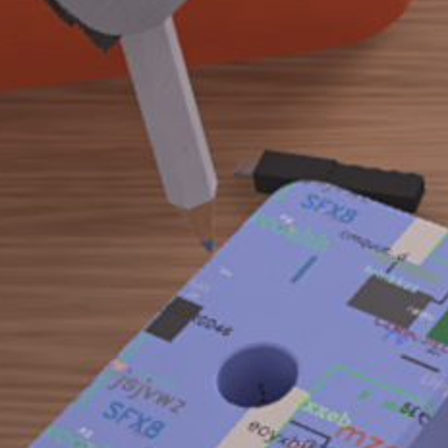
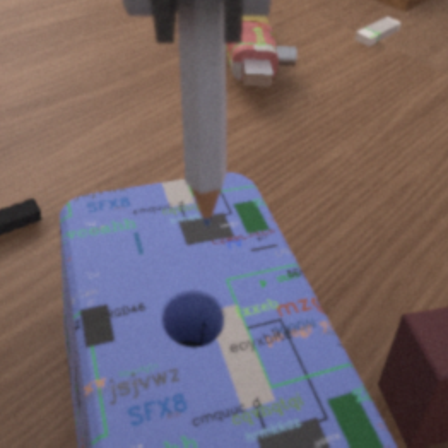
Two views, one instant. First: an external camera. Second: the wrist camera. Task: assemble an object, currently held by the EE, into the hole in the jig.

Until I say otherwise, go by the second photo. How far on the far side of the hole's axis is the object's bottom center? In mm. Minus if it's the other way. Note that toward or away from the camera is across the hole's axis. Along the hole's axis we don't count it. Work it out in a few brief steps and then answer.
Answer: The second photo: bottom at (207, 225), hole at (193, 317)
The first photo: bottom at (209, 250), hole at (256, 374)
Let g be the gap along the axis, d the offset away from the second photo's camera, and s the offset to the right in the second photo
s ≈ 0.5 mm
In the second photo it looks 15.0 mm out along the axis: 0.6 g + 0.8 d = 15.0
In the first photo it looks -2.7 mm across the axis (right is positive): 0.93 d + 0.38 s = -2.7
Solving: g = 29.1 mm, d = -3.1 mm
Answer: -3.1
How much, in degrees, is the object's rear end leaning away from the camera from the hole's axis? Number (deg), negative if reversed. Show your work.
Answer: If it were straight, the object would be seen about 45° from end-on
It's seen about 45° from end-on
Its rear end leans 45 - 45 = 0°
Answer: 0
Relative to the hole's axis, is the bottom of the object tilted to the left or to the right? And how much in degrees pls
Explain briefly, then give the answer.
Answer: Bottom at (207, 225)
30 mm back along its center line: (203, 81)
If it were straight, that would be at (223, 81)
The difference has a component of 20.3 px to the left
At about 6.53 px/mm, that's 20.3 / 6.53 = 3.1 mm
Its rear end leans asin(3.1 / 30) = 6° that way, so its bottom points to the right
Answer: 6° right
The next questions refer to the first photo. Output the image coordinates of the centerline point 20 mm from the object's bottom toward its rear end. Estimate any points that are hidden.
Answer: (177, 138)
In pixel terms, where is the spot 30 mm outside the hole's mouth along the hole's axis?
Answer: (226, 233)
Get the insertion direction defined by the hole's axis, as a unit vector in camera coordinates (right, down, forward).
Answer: [0.05, 0.76, 0.65]
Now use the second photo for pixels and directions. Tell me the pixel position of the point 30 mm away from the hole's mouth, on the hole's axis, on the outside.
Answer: (206, 207)
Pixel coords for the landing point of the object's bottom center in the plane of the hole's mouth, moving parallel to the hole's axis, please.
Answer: (194, 332)
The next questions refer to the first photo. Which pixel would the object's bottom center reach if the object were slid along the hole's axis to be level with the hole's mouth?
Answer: (240, 387)
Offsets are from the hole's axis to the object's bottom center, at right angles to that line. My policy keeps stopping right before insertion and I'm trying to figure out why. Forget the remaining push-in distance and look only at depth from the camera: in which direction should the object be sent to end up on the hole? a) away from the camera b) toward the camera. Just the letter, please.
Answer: a
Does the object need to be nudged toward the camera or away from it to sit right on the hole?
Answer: Away from it
